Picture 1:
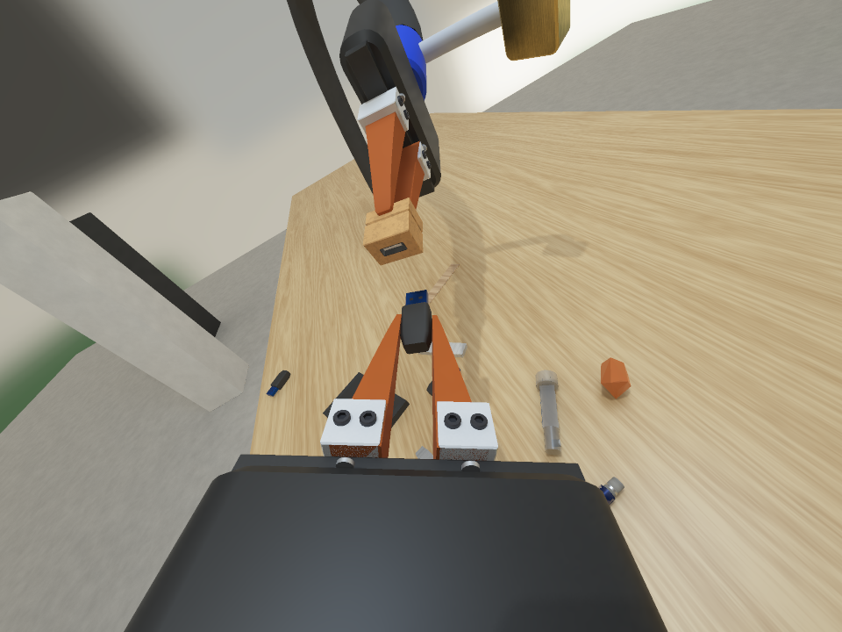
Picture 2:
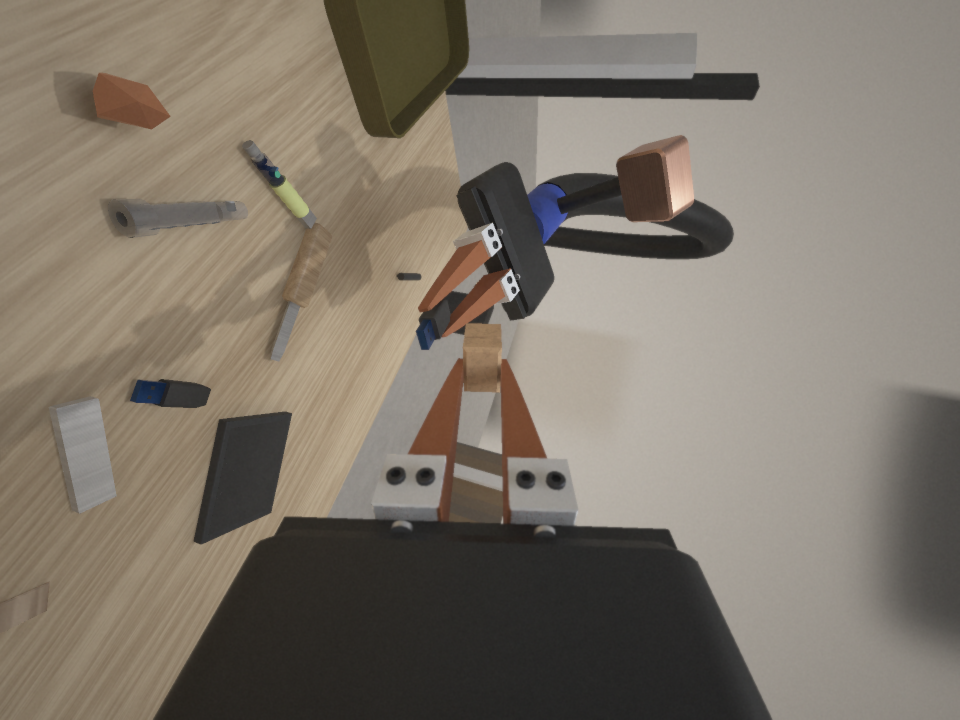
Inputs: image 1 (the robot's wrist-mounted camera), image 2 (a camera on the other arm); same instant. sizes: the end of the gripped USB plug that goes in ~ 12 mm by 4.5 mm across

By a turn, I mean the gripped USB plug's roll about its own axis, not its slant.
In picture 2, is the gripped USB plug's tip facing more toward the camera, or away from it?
toward
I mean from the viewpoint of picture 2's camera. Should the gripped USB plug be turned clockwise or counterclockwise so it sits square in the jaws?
counterclockwise
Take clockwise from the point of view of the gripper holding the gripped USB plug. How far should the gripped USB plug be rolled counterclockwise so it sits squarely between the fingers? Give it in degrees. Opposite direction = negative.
-15.0
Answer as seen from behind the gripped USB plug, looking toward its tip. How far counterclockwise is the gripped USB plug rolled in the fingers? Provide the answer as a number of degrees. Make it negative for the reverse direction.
15.0
